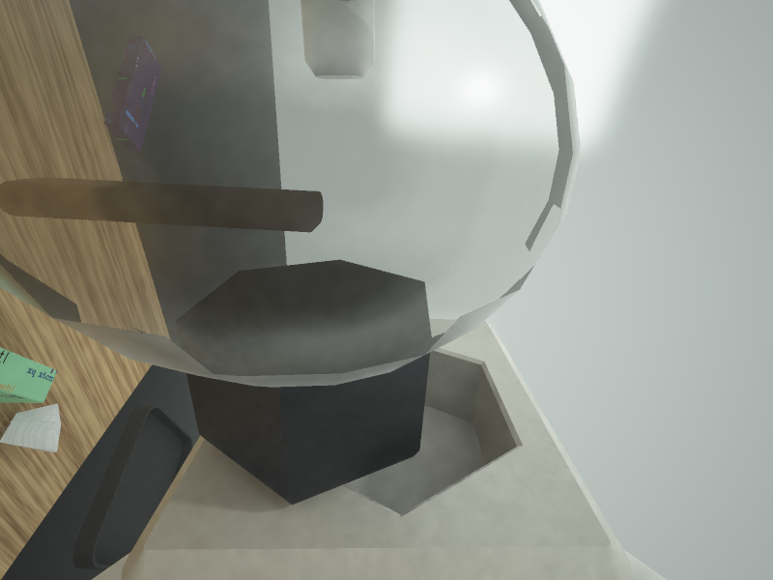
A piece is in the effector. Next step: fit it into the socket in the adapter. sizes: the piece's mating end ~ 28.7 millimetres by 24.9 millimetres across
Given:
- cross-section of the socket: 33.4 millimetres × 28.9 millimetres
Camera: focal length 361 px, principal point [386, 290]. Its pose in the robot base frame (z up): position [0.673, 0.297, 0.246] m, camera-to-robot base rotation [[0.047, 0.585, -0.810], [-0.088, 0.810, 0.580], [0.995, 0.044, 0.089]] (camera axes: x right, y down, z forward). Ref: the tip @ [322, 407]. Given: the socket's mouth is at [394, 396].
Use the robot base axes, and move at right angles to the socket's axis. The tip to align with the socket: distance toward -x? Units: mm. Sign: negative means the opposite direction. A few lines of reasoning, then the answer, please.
Move to the right ≈ 9.7 mm, along [-0.03, -0.06, 1.00]
Move away from the viewer ≈ 2.2 mm, along [-0.98, 0.22, -0.02]
x: 9.7 × -0.03 + 2.2 × -0.98 = -2.4 mm
So: 2.4
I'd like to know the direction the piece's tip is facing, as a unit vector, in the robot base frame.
[0.22, 0.97, 0.03]
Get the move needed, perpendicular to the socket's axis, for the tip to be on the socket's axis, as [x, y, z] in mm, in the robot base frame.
[-2.5, -0.1, 9.7]
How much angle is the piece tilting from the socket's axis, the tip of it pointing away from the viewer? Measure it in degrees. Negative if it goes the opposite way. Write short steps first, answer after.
If it were straight, the piece would be seen about 49° from end-on
It's seen about 49° from end-on
Its back end leans 49 - 49 = 0°
So: 0
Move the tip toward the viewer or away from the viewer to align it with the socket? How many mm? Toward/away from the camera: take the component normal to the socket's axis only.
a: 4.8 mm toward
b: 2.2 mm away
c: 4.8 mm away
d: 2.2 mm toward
b
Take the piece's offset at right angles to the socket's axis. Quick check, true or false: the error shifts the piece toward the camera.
True
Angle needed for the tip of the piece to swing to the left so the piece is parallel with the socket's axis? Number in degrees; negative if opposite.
-2
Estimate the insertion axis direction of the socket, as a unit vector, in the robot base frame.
[0.21, 0.97, 0.06]
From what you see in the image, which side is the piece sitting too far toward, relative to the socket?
The left
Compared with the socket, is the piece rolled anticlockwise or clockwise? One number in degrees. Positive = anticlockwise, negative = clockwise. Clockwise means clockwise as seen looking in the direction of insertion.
-4
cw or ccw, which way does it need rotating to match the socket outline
ccw
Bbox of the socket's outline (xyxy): [279, 338, 511, 501]
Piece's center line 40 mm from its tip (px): [310, 48]
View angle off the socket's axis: 50 degrees
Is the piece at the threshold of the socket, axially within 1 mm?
Yes
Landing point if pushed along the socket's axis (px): [322, 411]
